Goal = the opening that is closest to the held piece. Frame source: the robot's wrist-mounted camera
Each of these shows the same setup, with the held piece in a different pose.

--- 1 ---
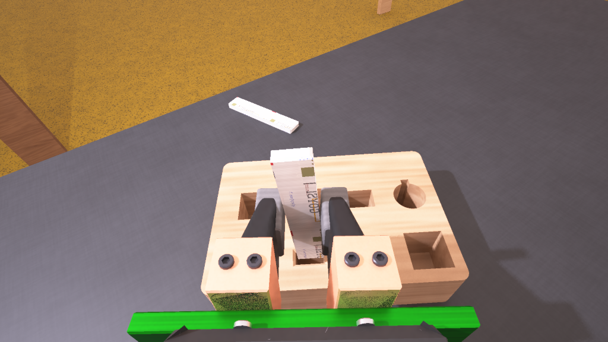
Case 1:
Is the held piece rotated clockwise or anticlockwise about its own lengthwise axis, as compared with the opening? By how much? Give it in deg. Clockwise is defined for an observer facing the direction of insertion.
1° clockwise
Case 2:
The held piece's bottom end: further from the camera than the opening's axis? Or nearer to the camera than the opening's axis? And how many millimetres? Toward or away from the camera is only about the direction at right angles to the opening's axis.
1.7 mm nearer
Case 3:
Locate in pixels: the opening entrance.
(309, 256)
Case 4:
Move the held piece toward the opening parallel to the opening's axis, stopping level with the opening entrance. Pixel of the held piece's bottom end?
(311, 259)

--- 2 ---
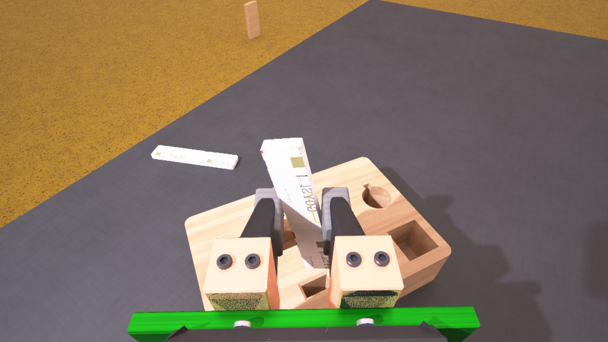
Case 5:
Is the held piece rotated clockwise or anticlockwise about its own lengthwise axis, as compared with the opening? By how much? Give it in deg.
34° clockwise
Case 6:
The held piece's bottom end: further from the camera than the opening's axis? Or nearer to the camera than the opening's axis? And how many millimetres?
3.9 mm further
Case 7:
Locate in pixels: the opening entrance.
(317, 284)
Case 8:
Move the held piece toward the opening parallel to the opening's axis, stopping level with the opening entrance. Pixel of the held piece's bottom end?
(319, 278)

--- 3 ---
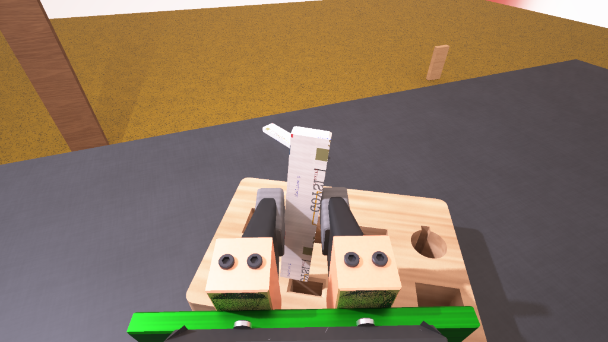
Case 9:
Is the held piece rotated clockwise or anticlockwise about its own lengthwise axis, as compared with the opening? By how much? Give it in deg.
0°
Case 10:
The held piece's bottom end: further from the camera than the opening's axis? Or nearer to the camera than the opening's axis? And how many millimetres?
2.5 mm further
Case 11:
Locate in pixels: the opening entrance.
(306, 285)
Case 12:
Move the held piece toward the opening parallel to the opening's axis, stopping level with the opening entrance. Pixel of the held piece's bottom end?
(294, 281)

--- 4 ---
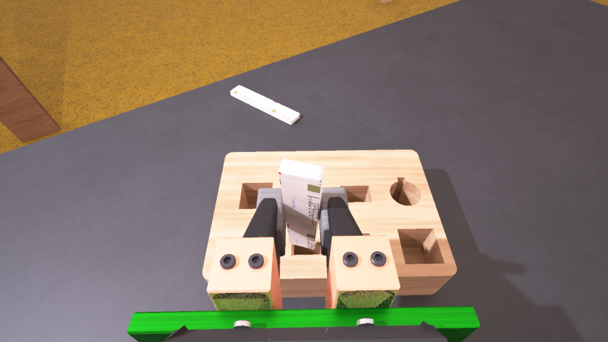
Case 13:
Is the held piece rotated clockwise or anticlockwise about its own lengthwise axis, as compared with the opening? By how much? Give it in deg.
15° clockwise
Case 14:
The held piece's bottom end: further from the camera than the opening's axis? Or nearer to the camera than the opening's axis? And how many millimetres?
1.6 mm nearer
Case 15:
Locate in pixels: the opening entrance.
(307, 247)
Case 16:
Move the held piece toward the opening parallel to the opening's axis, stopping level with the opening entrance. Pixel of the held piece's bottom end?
(303, 250)

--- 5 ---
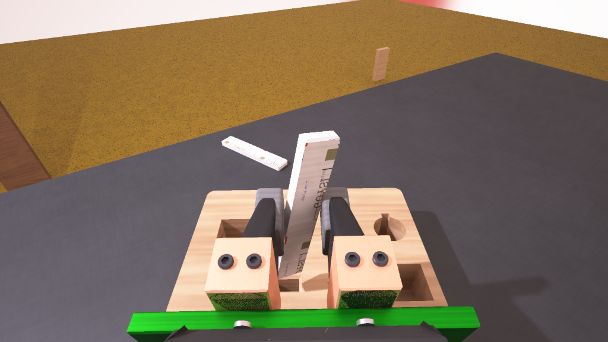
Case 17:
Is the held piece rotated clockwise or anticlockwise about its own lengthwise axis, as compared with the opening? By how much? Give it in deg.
24° anticlockwise
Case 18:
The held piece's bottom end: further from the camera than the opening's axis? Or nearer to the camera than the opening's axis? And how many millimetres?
1.4 mm nearer
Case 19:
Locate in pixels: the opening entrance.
(284, 283)
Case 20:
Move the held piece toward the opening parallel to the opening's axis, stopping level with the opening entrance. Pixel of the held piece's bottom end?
(288, 285)

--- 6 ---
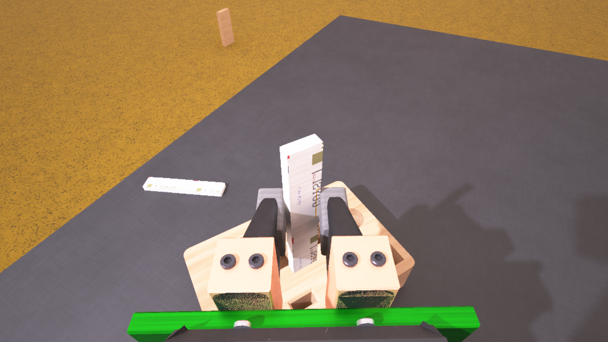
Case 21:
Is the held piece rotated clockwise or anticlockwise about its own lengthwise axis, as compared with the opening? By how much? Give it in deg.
0°
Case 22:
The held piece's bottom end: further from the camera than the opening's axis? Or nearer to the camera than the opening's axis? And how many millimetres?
0.3 mm nearer
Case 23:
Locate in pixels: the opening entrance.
(303, 301)
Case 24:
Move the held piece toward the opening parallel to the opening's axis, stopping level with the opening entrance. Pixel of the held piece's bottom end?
(303, 301)

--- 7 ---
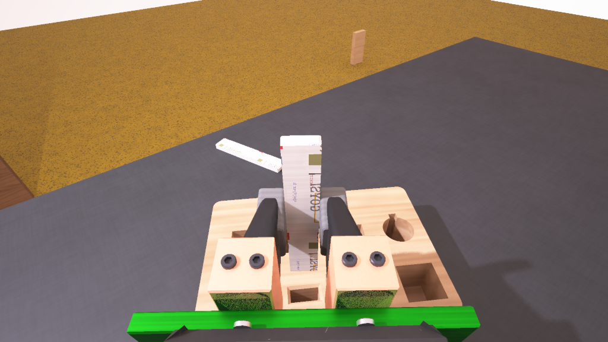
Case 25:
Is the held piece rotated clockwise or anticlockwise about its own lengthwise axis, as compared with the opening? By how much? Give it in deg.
5° clockwise
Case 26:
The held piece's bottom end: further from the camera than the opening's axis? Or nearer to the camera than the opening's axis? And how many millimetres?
4.6 mm further
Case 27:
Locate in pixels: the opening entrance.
(304, 293)
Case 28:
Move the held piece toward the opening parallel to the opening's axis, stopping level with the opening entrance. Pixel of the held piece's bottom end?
(304, 285)

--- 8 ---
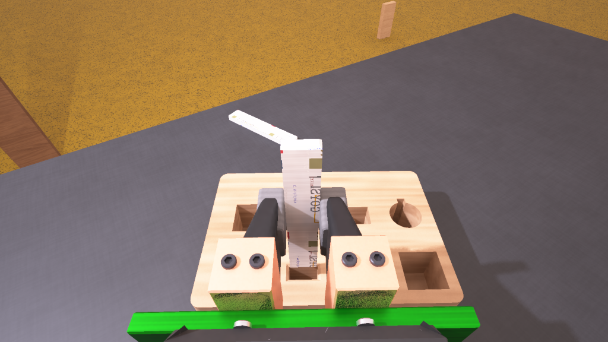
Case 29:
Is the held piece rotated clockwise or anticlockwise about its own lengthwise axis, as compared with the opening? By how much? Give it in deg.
0°
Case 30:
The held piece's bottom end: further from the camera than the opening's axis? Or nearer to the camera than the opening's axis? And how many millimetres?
0.0 mm
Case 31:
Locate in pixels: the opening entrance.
(303, 271)
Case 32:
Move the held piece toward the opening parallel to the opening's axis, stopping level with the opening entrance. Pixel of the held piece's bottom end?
(303, 271)
